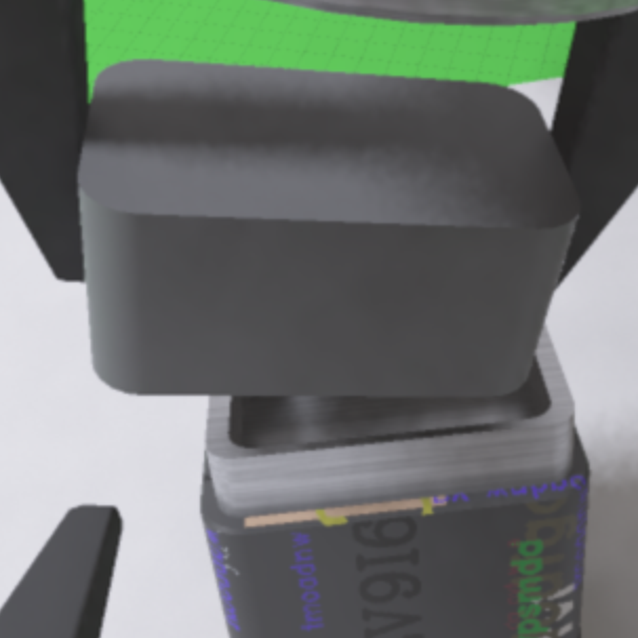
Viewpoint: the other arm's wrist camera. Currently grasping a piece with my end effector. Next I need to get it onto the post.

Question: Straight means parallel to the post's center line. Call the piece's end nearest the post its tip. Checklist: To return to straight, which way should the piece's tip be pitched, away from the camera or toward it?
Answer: The tip should be pitched 8.0° toward the camera.
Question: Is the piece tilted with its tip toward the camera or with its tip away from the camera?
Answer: It's tilted 8.0° with its tip away from the camera.
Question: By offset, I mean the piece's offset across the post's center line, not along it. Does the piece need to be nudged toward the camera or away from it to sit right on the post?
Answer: Away from it
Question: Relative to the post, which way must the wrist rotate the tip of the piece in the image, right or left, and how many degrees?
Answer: Right, 10.6 degrees
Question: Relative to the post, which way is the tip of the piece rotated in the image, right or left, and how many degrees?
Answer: Left, 10.6 degrees
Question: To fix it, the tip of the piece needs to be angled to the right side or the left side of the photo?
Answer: It needs to be angled to the right side.
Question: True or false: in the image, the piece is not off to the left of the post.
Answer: False
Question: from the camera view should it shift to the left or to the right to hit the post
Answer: to the right
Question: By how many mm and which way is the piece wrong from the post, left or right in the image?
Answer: 9.5 mm left
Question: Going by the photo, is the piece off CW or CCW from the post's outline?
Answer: It's off 2.5° CCW.
